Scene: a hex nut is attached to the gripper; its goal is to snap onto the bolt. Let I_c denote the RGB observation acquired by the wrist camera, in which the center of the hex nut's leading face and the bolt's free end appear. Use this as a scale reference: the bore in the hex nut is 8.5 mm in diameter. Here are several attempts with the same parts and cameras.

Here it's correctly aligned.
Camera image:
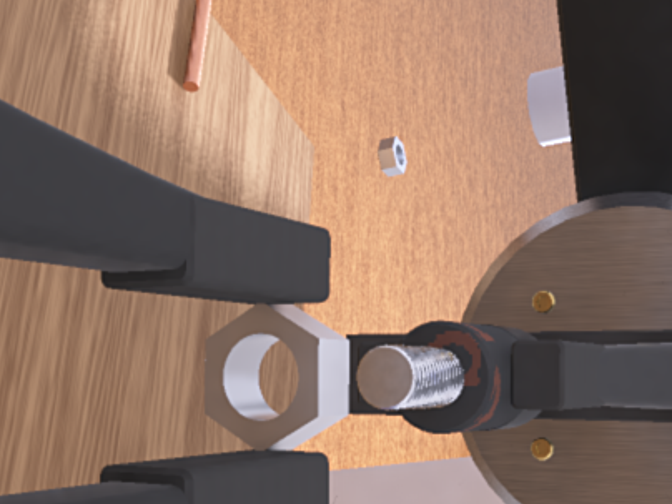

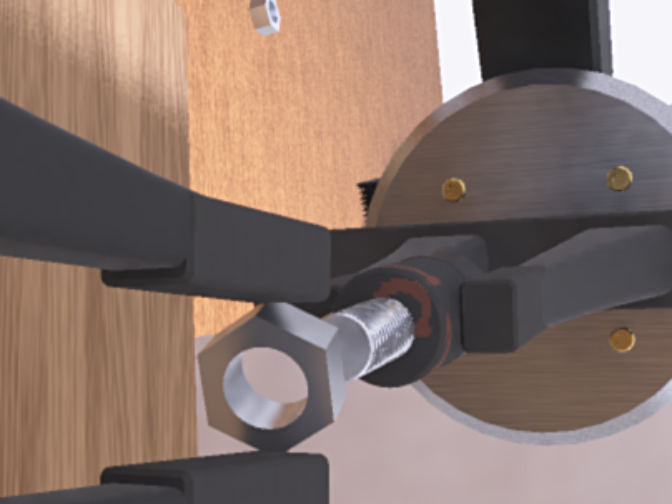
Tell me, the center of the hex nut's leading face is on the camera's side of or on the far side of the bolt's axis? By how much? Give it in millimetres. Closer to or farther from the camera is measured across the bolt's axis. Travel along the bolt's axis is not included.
2.0 mm to the far side

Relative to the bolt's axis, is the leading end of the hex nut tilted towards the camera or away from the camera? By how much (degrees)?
4° away

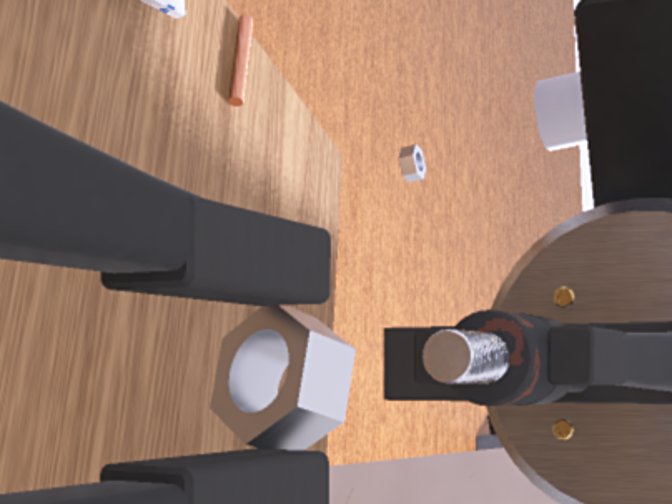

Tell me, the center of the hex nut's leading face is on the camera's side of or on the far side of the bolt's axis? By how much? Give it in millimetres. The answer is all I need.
4.9 mm to the camera's side

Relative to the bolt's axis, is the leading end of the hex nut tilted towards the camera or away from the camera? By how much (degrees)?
18° towards

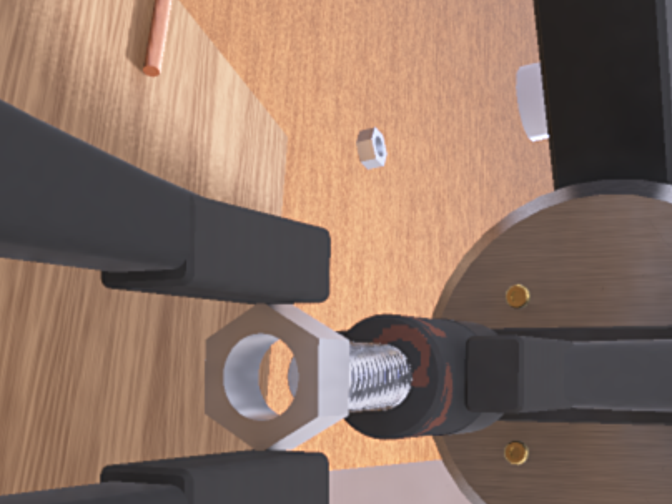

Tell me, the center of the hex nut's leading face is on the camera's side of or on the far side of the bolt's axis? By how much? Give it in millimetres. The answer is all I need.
0.0 mm

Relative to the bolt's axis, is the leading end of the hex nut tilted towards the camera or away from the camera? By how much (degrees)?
0°

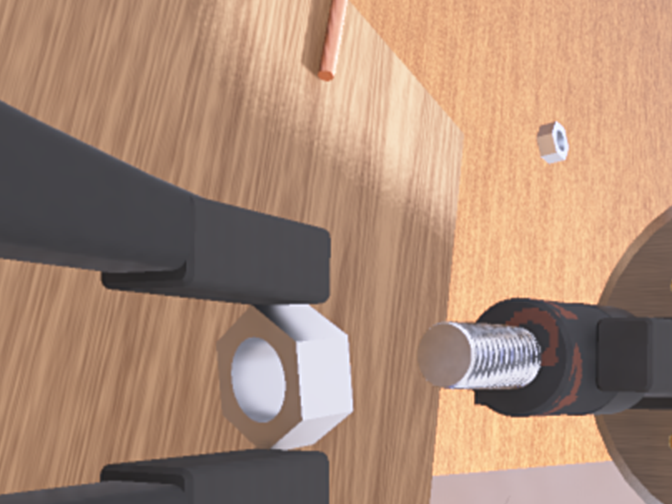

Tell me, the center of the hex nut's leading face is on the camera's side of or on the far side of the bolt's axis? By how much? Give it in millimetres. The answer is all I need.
3.2 mm to the far side

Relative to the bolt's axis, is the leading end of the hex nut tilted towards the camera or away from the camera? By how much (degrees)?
11° towards

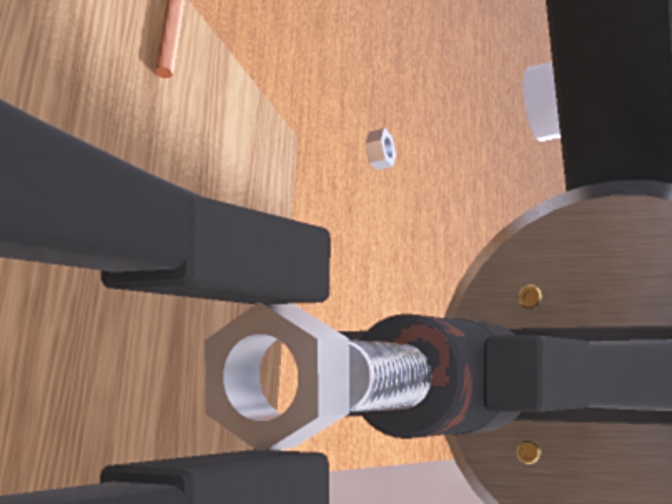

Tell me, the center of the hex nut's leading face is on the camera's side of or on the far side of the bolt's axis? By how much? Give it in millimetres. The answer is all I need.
1.3 mm to the far side

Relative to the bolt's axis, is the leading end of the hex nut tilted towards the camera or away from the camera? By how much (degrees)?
1° towards

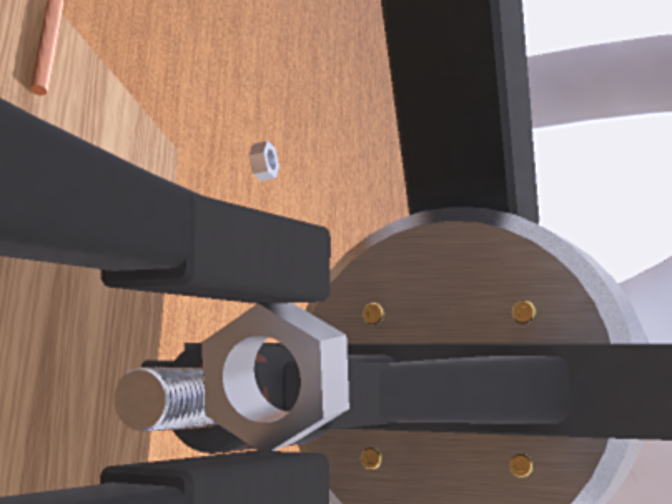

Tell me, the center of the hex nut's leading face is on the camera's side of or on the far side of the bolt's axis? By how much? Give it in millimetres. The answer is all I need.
25.1 mm to the camera's side

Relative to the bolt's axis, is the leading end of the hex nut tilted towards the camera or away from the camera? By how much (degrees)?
0°

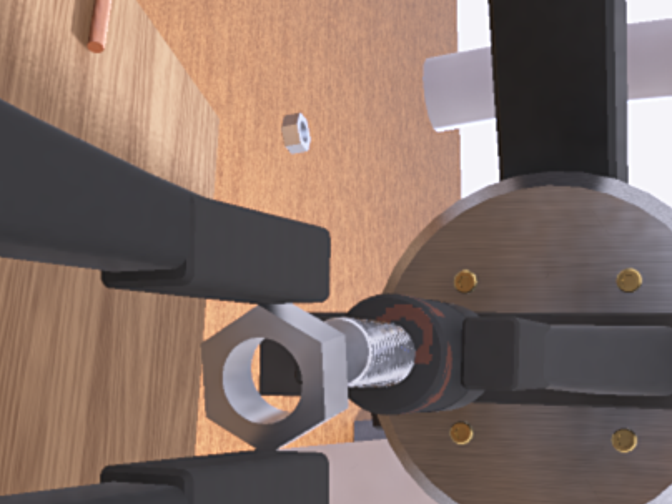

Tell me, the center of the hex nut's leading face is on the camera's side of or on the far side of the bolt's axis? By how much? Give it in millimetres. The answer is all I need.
1.4 mm to the far side
